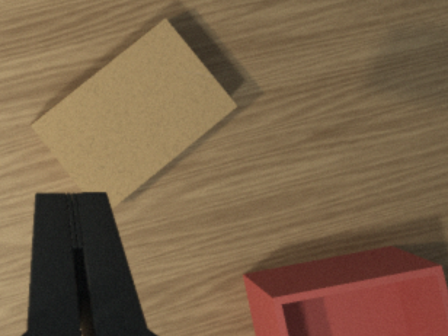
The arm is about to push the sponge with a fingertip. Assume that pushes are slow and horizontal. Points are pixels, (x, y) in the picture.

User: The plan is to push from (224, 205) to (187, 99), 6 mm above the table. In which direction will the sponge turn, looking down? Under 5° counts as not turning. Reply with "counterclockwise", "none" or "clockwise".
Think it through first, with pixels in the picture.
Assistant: In the picture, it goes mostly up.
The center of mass is at (129, 115).
The push's line passes right of the center of mass.
Pushing up, right of the center of mass, turns it counterclockwise.
Answer: counterclockwise
